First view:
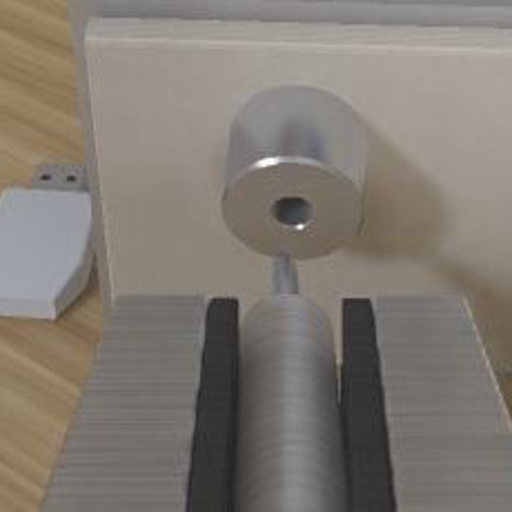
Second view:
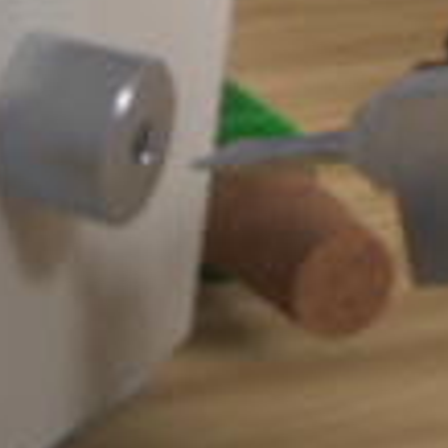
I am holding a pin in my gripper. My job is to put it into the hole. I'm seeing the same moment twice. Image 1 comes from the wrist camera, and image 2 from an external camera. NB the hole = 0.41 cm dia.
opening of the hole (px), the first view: (292, 212)
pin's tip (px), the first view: (283, 250)
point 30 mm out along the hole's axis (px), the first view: (274, 477)
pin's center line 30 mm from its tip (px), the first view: (289, 429)
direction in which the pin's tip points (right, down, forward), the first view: [0.00, -0.23, 0.97]
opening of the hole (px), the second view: (142, 144)
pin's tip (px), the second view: (189, 165)
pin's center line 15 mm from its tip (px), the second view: (363, 144)
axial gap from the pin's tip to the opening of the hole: 0.5 cm
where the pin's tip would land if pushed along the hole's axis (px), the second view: (138, 151)
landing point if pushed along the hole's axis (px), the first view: (285, 216)
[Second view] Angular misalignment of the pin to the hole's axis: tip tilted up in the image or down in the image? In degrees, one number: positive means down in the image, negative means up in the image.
20
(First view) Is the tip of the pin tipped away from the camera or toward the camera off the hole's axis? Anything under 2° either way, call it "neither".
away
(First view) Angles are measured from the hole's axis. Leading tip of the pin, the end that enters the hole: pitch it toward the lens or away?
Toward the lens
